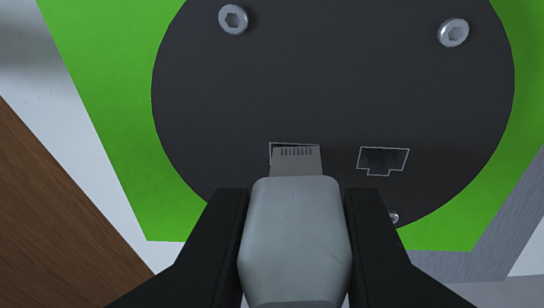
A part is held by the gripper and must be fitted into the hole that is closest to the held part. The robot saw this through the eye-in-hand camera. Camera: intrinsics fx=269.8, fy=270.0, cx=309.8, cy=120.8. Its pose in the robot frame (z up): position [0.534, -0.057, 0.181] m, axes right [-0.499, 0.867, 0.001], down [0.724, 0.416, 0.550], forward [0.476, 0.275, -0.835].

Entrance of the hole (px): (294, 154)
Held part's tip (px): (296, 156)
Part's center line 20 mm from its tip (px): (296, 217)
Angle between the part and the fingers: 6 degrees
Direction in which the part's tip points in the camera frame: [-0.04, -0.47, 0.88]
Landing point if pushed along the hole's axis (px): (296, 155)
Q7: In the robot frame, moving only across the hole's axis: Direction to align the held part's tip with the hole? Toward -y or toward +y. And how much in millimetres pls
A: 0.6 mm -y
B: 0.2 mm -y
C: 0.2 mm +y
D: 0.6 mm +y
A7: A
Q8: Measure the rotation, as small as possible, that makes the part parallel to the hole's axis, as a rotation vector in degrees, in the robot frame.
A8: [-1, 6, 0]
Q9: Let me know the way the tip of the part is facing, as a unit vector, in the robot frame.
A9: [0.10, 0.01, -1.00]
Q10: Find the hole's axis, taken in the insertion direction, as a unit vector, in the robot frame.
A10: [0.00, 0.00, -1.00]
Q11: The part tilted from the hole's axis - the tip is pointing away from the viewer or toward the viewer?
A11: Away
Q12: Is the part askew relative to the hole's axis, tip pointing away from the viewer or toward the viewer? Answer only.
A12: Away
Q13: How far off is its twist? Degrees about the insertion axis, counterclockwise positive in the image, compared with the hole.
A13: +3
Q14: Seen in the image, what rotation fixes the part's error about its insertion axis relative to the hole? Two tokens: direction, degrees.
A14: clockwise 3
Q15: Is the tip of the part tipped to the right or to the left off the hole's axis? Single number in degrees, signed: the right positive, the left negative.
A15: -2
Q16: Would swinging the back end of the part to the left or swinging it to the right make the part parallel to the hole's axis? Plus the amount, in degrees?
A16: Left, 2 degrees
